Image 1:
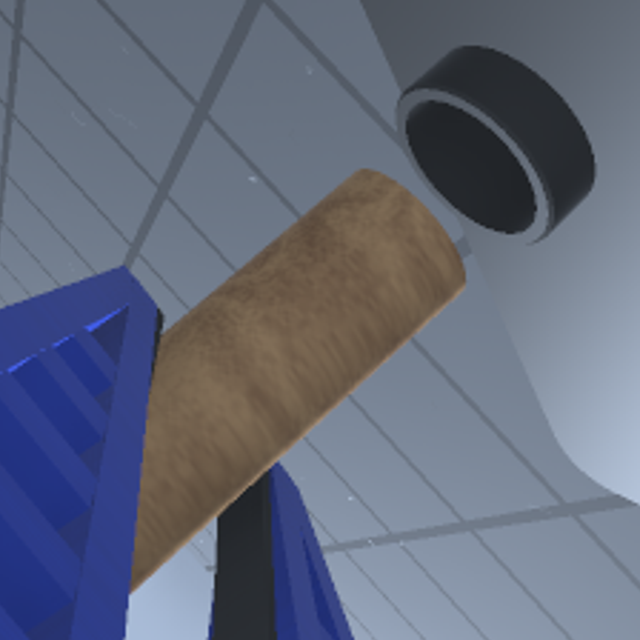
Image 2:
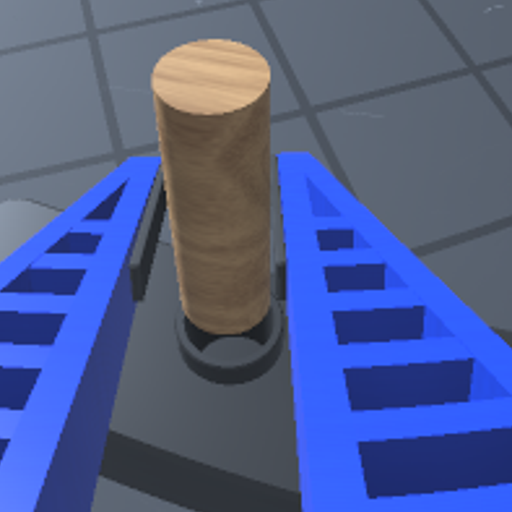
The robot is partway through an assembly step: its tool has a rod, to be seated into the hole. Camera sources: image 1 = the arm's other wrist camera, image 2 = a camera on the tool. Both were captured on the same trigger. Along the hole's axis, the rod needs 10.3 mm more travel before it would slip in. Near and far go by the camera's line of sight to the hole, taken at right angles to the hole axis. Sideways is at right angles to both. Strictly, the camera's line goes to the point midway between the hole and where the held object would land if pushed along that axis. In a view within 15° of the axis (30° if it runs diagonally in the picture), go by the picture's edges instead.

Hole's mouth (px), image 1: [469, 168]
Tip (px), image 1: [407, 232]
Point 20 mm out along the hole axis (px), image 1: [329, 298]
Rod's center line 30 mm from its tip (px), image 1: [166, 443]
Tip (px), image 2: [226, 297]
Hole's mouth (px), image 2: [229, 320]
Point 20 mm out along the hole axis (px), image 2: [223, 259]
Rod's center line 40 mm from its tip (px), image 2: [213, 122]
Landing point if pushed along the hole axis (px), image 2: [228, 326]
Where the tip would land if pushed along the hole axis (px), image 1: [476, 166]

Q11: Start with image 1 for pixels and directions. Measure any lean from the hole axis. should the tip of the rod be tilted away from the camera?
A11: yes

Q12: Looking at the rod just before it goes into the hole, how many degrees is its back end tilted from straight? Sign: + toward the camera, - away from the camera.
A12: -4°

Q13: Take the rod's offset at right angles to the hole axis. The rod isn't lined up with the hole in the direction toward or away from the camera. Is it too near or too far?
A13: Too near

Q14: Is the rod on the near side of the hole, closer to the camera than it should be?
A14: Yes

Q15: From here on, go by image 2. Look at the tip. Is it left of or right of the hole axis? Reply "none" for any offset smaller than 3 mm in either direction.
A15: none
